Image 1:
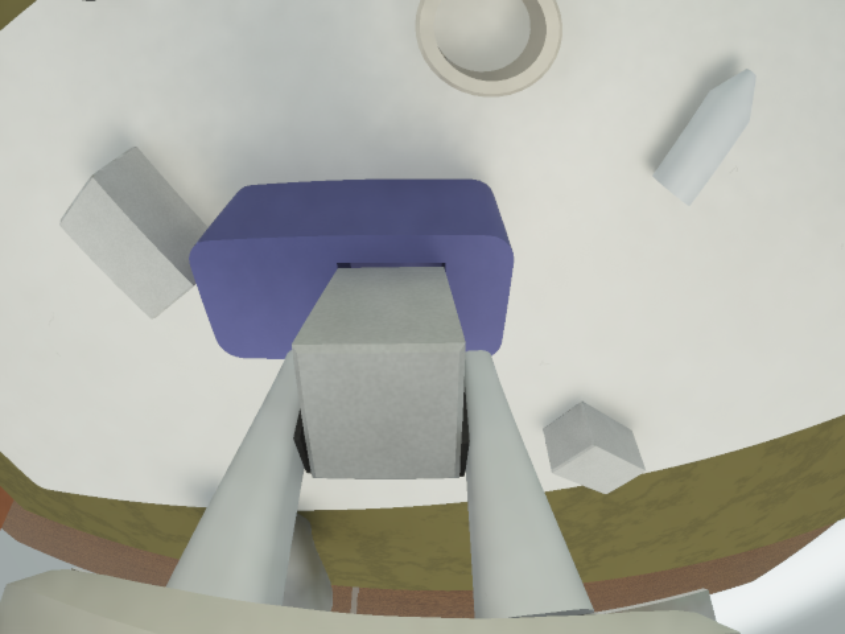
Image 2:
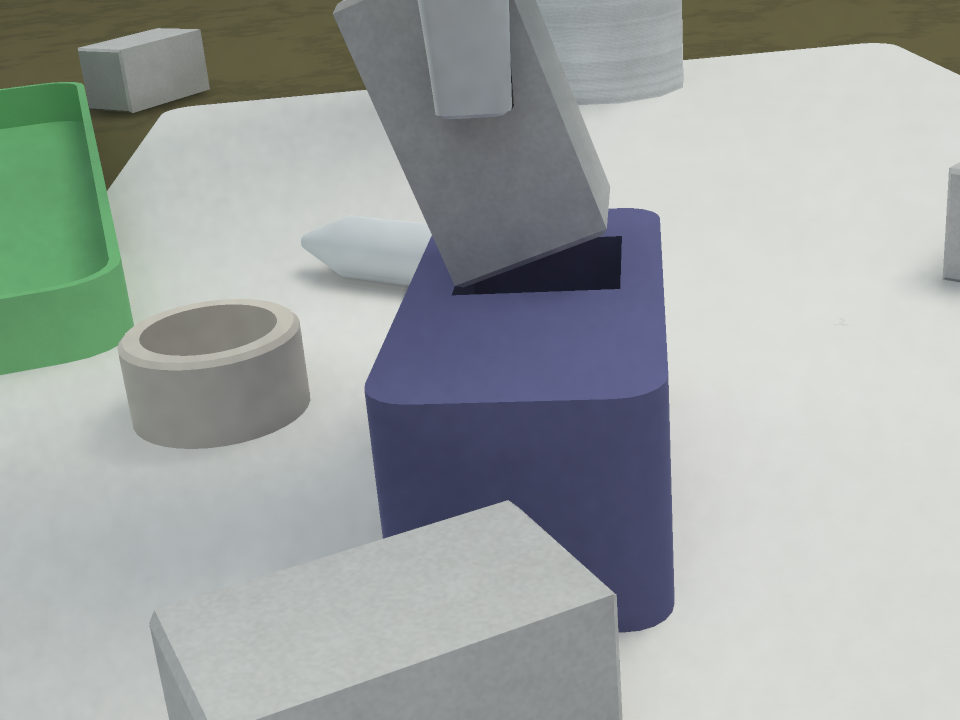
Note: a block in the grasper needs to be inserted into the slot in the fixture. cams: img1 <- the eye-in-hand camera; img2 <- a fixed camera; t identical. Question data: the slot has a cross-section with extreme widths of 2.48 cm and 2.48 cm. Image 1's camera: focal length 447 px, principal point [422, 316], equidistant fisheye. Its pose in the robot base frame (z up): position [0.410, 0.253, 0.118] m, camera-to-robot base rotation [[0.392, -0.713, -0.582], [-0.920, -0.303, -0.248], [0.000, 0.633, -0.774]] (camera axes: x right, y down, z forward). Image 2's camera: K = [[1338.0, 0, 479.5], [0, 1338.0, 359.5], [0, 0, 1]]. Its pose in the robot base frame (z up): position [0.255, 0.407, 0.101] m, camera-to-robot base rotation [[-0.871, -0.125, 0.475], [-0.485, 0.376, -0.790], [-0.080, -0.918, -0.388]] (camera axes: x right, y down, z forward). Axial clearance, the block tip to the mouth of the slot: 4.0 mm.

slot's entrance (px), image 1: [392, 306]
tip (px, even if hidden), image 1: [392, 315]
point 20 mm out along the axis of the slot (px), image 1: [388, 365]
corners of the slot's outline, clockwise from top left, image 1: [336, 263], [445, 262], [442, 343], [347, 343]
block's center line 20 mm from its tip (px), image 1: [388, 351]
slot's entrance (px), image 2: [540, 264]
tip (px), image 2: [537, 239]
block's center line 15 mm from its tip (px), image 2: [500, 150]
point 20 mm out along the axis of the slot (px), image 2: [532, 137]
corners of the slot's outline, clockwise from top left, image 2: [470, 242], [621, 236], [620, 289], [451, 295]
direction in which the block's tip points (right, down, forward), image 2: [0.39, 0.87, 0.30]
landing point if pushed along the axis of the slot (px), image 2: [539, 264]
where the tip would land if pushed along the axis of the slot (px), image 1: [392, 305]
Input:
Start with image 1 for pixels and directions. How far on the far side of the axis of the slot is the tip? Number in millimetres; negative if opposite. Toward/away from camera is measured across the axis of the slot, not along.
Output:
0
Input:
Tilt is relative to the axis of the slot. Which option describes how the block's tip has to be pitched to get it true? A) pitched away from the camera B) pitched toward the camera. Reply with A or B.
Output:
B
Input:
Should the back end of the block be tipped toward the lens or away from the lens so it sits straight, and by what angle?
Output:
Away from the lens, 19°
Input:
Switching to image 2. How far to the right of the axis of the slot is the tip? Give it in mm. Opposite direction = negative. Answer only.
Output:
0
